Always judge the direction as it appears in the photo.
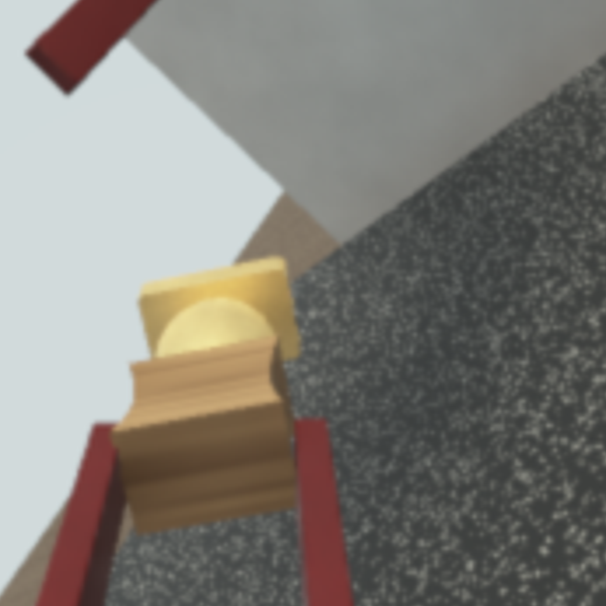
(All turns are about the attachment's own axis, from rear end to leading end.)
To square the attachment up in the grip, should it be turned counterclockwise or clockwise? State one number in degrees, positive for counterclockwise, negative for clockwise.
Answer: -10

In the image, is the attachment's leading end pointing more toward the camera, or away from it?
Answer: Away
